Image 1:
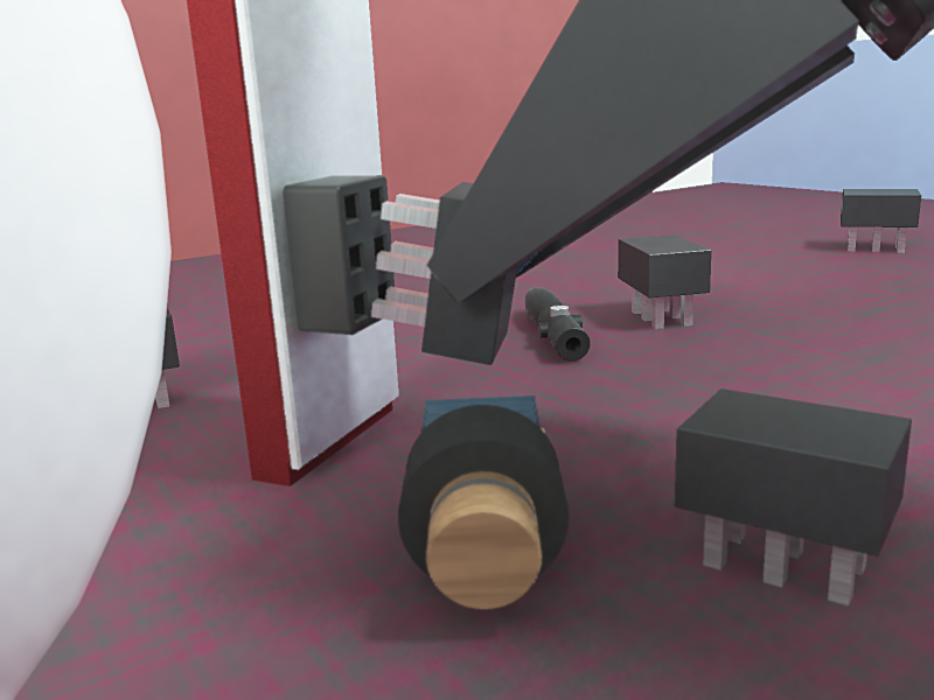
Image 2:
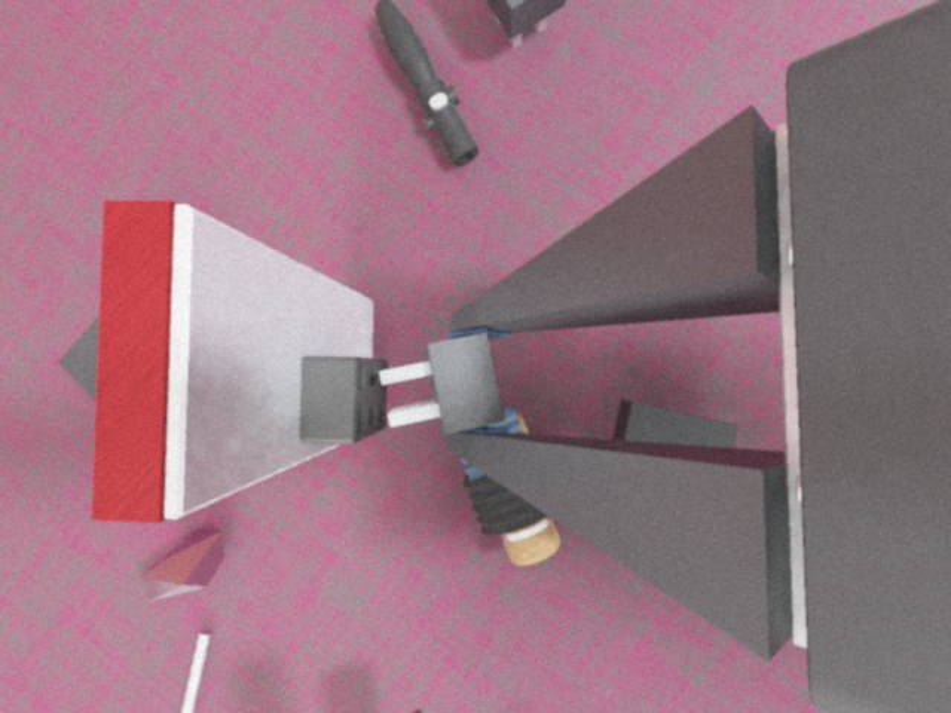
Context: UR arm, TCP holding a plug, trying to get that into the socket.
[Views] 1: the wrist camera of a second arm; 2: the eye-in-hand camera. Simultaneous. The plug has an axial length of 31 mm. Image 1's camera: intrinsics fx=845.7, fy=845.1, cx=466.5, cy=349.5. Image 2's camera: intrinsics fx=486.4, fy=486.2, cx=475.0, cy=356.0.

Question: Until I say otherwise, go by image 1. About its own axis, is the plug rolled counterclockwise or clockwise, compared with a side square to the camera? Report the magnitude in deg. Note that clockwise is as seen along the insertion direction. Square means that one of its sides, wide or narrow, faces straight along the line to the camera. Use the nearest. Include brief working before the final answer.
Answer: Across its leading end, its midline runs from (380, 307) to (391, 198)
Square to the camera, that would run from (376, 310) to (395, 198)
So it's rolled about 15° counterclockwise
So: 15° counterclockwise
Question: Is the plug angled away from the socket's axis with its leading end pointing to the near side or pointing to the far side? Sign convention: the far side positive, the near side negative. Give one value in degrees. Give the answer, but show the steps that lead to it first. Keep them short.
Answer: If it were straight, the plug would be seen about 61° from end-on
It's seen about 76° from end-on
Its rear end leans 76 - 61 = 15° to the far side, so its leading end points to the near side
So: -15
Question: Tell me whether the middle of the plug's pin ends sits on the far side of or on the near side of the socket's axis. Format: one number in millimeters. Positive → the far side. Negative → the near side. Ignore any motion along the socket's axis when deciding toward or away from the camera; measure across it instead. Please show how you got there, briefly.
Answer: Image 1: leading end at (386, 254), socket at (369, 253)
Image 2: leading end at (387, 397), socket at (372, 397)
Let g be the gap along the axis, d the offset away from image 1's camera, and s the offset downward in image 1
s ≈ 0.0 mm
In image 1 it looks 4.0 mm out along the axis: 0.87 g + 0.5 d = 4.0
In image 2 it looks 0.0 mm across the axis (down is positive): -0.99 d + 0.15 s = 0.0
Solving: g = 4.6 mm, d = 0.0 mm
So: 0.0
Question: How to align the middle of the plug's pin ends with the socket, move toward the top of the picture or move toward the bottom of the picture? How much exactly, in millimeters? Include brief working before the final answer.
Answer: Leading end at (386, 254), socket at (369, 253)
Gap along the axis ≈ 4.6 mm
Pushed straight in, it lands at (369, 253)
Its miss has a component of 0.1 px toward the bottom of the picture
Scale that way ≈ 4.08 px/mm
Offset = 0.1 / 4.08 = 0.0 mm
So: 0.0 mm
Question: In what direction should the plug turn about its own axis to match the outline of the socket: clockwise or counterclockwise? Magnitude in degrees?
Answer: 0°
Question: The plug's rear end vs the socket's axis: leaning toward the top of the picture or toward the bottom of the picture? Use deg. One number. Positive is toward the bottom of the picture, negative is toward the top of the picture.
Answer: 8
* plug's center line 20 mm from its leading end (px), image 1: (465, 268)
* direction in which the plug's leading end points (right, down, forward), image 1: [-0.97, -0.19, 0.13]
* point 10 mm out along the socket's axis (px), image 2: (405, 397)
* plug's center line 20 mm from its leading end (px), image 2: (451, 384)
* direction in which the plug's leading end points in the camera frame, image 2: [-0.97, 0.19, -0.13]
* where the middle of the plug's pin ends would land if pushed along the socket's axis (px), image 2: (372, 397)
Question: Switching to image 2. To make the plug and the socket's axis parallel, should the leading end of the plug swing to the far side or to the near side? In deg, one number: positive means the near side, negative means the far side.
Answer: -10
